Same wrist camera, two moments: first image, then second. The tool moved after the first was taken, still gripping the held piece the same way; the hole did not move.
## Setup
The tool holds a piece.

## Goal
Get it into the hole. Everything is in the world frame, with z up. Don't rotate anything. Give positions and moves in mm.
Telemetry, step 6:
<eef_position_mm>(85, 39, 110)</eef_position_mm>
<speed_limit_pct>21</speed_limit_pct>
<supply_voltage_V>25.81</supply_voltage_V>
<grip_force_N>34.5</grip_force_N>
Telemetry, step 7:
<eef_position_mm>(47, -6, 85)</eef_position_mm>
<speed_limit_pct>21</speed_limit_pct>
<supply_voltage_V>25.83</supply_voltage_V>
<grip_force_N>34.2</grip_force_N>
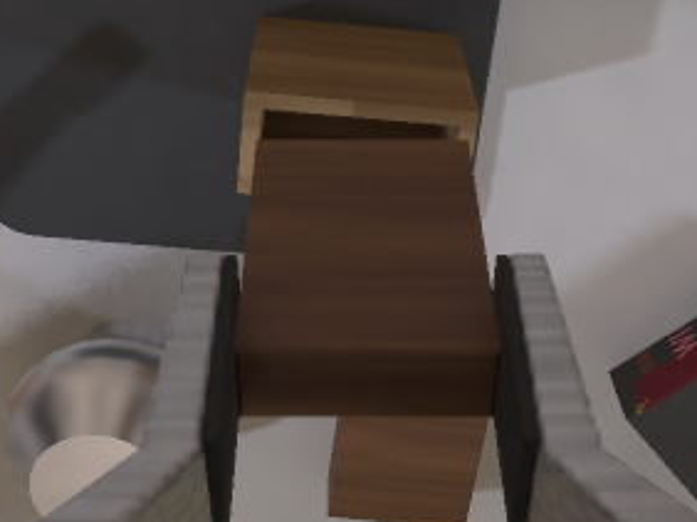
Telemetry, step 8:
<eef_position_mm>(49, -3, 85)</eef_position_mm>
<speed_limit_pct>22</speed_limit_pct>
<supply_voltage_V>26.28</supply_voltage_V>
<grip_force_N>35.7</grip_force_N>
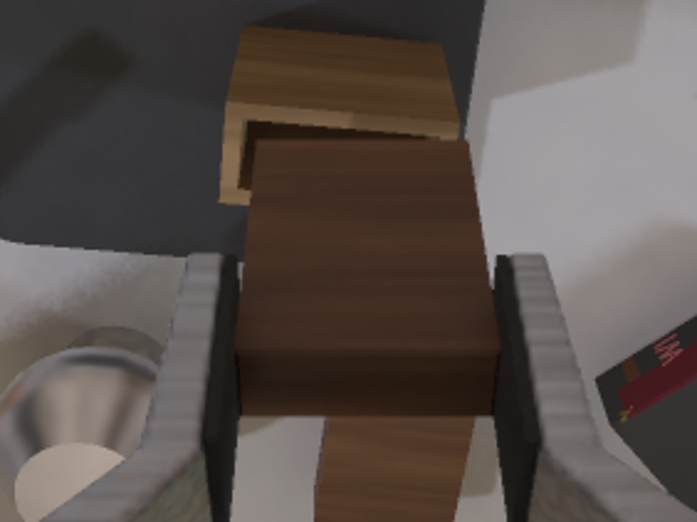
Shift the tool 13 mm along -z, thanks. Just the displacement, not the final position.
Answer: (0, 0, -13)

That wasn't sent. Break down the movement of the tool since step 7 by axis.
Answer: (2, 3, 0)
